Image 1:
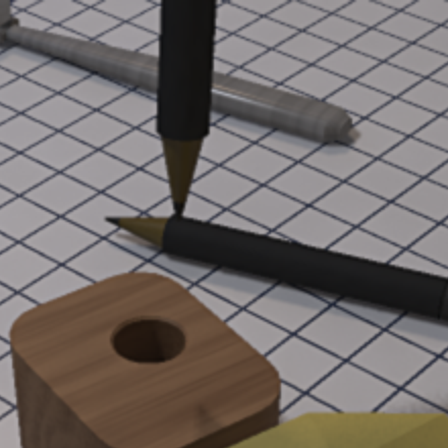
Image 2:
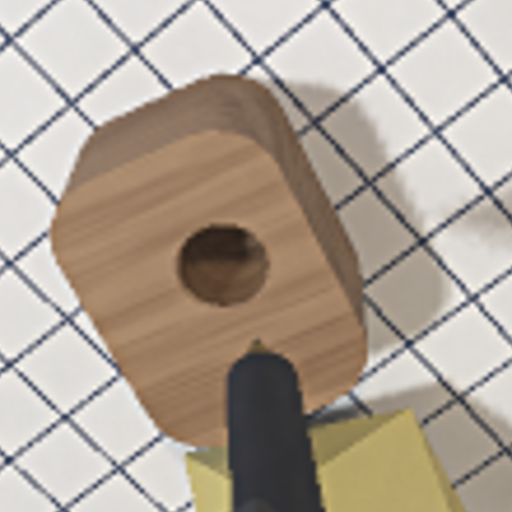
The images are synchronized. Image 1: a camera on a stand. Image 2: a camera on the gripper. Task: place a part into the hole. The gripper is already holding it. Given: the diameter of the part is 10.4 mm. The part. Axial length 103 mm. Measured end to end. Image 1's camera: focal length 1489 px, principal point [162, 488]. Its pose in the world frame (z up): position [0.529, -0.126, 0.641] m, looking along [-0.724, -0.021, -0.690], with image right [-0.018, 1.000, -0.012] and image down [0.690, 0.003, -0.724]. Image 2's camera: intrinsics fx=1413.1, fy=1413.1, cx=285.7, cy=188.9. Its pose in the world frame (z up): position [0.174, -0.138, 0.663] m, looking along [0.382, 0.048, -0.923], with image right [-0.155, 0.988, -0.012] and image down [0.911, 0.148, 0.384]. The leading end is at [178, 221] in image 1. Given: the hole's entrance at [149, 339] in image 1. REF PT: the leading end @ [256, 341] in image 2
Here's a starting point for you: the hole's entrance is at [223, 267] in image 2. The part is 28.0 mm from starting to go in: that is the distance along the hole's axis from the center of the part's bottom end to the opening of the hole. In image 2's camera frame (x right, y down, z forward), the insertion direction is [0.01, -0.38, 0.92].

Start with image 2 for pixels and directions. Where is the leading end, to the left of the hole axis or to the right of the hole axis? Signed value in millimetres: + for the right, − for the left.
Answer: +6
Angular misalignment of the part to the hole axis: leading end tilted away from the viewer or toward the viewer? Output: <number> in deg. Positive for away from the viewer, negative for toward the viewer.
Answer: +10
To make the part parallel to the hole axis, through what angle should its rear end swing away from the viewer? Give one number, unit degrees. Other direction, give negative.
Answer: +10
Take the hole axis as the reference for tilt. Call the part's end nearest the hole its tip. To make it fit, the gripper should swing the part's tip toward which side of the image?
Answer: Right
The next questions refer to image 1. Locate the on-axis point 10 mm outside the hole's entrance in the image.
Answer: [148, 300]
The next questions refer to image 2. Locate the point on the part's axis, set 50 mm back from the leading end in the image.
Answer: [274, 483]
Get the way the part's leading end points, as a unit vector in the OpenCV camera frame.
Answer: [-0.06, -0.23, 0.97]
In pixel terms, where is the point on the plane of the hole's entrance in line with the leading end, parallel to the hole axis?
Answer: [261, 261]
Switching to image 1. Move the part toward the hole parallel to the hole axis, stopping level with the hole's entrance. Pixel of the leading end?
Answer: [179, 332]
